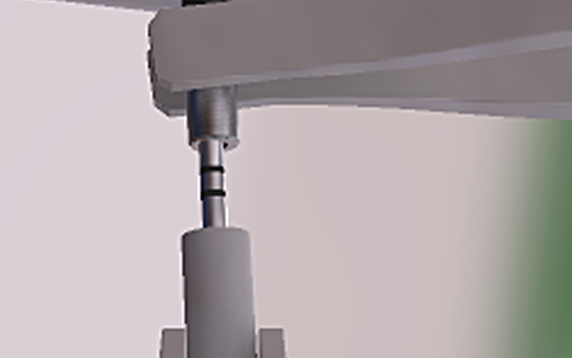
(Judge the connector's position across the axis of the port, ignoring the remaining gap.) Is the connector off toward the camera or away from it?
toward

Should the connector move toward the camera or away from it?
away

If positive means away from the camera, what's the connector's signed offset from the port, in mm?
-3 mm
